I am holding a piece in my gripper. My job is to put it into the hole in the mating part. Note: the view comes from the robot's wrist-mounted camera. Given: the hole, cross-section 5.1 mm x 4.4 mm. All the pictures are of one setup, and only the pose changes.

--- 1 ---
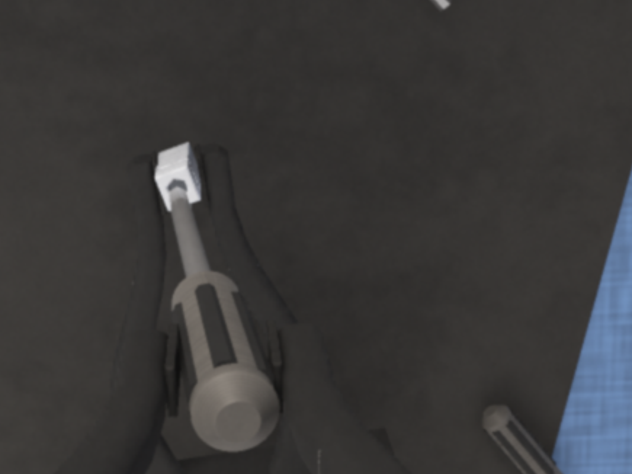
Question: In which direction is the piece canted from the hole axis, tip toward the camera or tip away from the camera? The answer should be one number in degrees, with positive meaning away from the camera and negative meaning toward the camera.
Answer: 2
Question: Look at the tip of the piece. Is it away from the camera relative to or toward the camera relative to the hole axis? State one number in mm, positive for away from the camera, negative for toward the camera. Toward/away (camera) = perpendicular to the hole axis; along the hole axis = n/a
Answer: -0.1
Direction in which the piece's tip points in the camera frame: [-0.10, -0.29, 0.95]

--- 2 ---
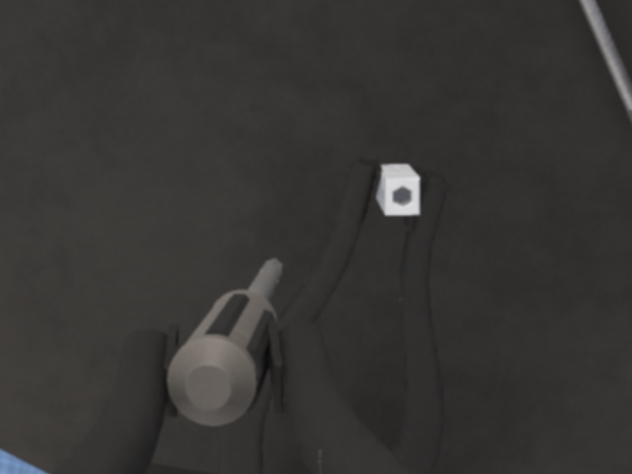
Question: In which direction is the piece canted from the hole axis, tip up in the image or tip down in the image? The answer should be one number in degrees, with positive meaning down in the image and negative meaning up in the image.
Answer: 6
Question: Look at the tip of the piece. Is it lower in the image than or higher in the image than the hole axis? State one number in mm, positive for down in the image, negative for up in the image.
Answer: 15.3
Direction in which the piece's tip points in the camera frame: [0.14, -0.09, 0.99]

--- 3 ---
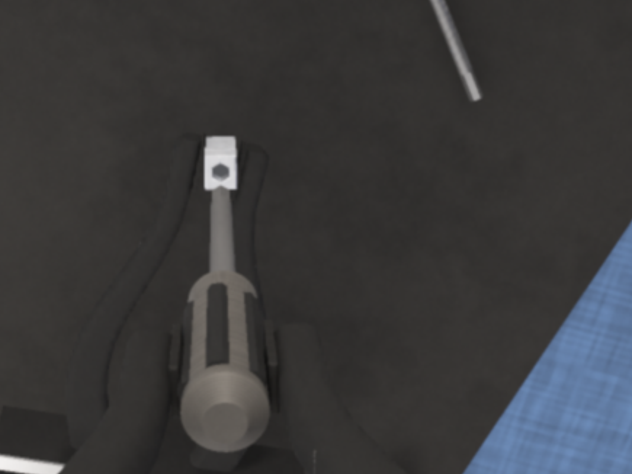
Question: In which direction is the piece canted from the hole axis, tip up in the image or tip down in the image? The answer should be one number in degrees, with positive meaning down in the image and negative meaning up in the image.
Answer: 0
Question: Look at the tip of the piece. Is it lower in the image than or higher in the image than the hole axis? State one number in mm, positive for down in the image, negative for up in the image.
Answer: -1.3
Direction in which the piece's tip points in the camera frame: [0.01, -0.30, 0.96]

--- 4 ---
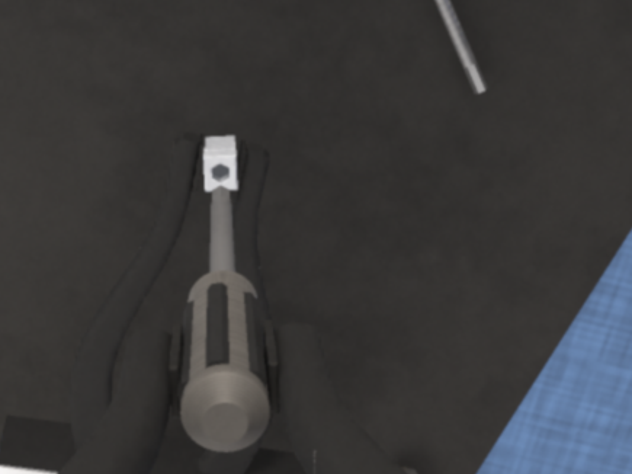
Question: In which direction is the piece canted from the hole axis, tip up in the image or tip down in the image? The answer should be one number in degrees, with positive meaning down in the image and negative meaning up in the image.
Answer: 0
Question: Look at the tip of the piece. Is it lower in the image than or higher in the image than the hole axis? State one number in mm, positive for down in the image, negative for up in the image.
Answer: 0.0
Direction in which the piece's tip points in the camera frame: [0.01, -0.30, 0.96]

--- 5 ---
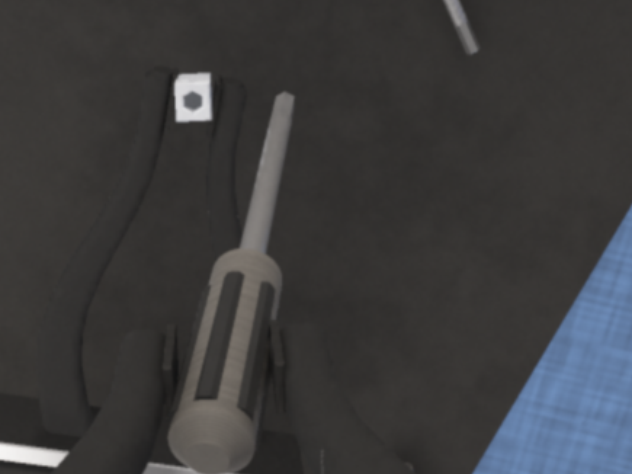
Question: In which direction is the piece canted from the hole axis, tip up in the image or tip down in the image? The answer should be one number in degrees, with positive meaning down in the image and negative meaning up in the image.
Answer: -19
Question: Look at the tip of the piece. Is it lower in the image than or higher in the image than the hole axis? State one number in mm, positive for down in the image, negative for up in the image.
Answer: -1.8
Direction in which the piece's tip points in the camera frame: [0.16, -0.53, 0.83]

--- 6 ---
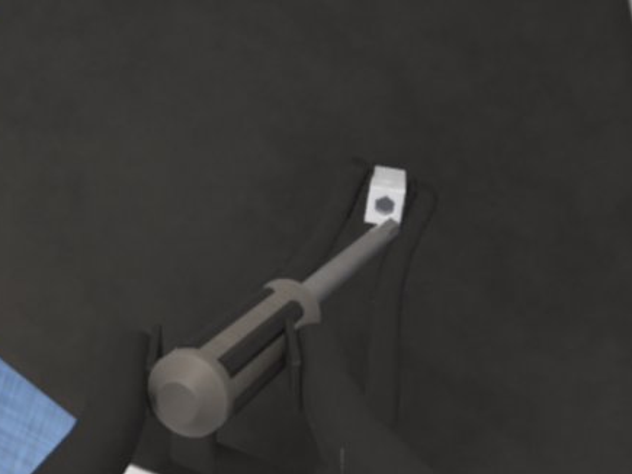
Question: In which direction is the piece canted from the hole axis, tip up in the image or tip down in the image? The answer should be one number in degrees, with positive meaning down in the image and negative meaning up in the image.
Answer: 2
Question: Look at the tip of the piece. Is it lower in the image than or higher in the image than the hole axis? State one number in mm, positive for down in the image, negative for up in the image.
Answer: 1.5
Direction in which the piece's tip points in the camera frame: [0.42, -0.20, 0.89]

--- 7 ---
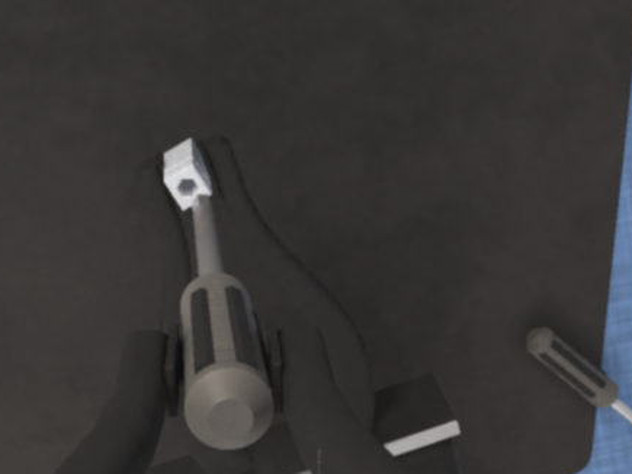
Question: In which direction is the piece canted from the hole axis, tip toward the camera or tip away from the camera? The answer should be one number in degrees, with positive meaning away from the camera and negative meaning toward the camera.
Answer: 5
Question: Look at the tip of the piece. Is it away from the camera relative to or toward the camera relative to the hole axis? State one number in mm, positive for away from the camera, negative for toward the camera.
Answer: 0.0
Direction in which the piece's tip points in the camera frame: [-0.04, -0.27, 0.96]

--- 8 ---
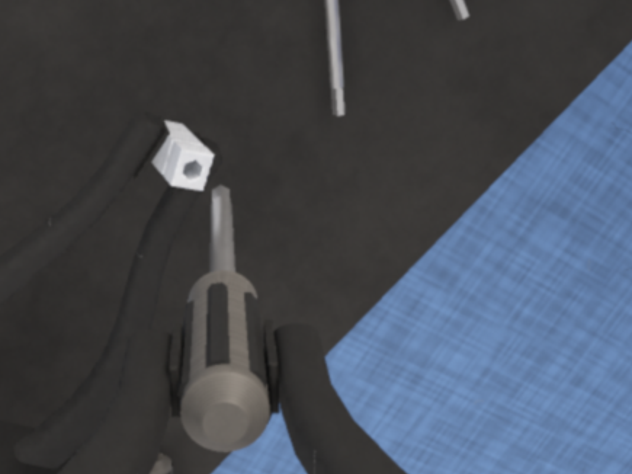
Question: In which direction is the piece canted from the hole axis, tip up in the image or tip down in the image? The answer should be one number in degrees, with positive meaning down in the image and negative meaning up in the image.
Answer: 8
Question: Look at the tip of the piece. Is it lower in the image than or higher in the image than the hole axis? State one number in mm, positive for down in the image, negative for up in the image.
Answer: 5.6
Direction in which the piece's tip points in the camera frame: [0.01, -0.30, 0.96]
